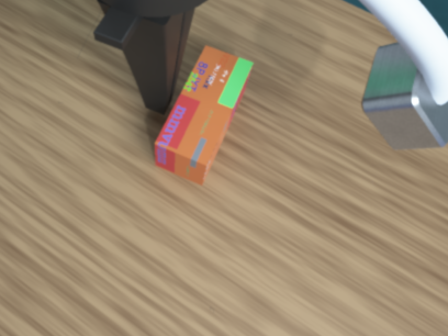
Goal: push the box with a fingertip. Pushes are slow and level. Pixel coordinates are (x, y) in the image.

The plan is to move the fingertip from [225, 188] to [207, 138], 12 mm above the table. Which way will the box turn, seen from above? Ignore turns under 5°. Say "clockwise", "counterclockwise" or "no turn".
clockwise
